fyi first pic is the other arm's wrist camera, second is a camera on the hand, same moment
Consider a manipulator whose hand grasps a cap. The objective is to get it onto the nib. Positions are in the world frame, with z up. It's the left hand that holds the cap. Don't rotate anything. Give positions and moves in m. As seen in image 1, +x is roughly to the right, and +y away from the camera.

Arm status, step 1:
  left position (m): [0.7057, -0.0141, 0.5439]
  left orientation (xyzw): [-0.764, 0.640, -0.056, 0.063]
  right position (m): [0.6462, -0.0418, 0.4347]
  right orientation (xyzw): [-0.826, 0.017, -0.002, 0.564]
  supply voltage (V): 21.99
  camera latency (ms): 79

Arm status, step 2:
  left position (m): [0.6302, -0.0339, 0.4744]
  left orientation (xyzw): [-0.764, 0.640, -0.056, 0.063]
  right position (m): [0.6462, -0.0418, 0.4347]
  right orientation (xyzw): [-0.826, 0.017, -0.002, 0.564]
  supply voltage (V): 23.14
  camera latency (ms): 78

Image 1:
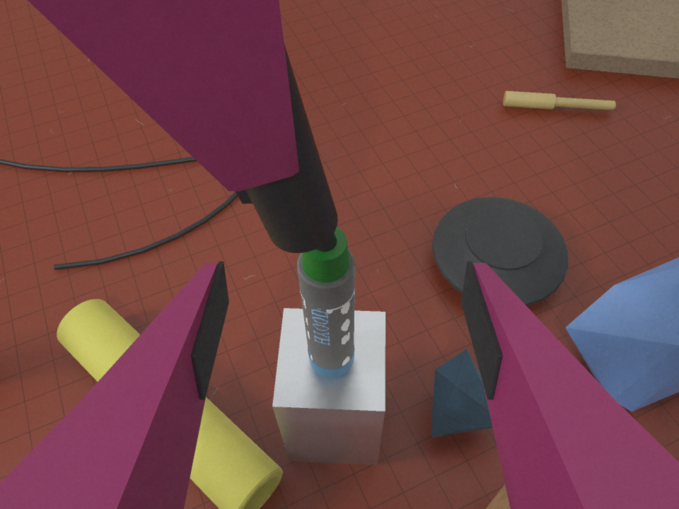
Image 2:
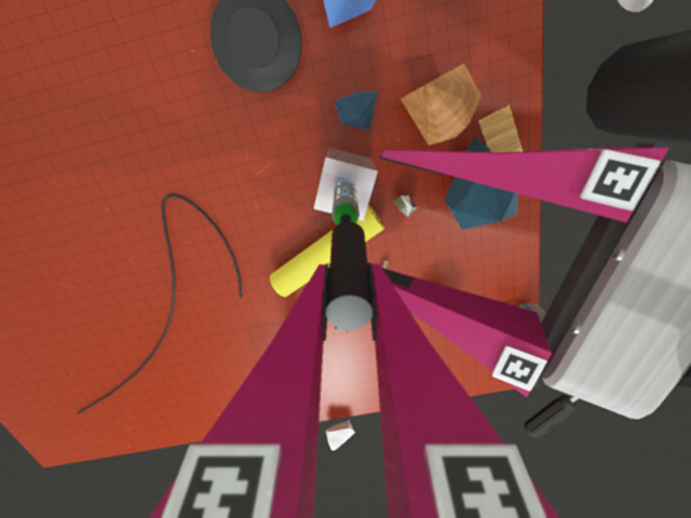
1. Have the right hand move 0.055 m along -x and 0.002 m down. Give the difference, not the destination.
[-0.0550, 0.0000, -0.0020]
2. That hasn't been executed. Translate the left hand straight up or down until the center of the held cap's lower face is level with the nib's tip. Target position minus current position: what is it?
[0.0000, 0.0000, -0.0039]
